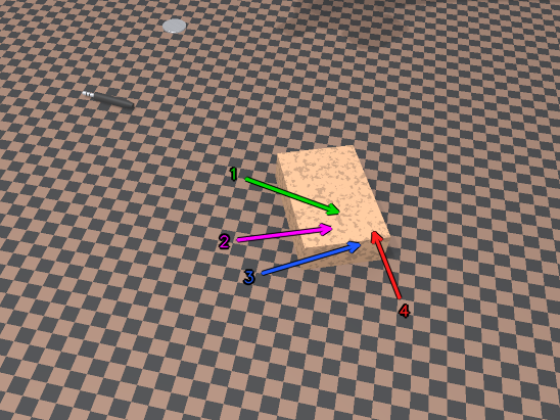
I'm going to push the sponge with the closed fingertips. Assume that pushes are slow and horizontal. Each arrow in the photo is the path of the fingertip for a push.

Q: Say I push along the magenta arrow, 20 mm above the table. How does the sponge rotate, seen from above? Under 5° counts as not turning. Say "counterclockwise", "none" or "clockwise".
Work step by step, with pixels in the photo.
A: The push goes from (238, 239) to (329, 228).
In the photo, it goes mostly right.
The center of mass is at (328, 204). Projected to the push's height, it's at (329, 199).
The push's line passes below the center of mass.
Pushing right, below the center of mass, turns it counterclockwise.
Answer: counterclockwise
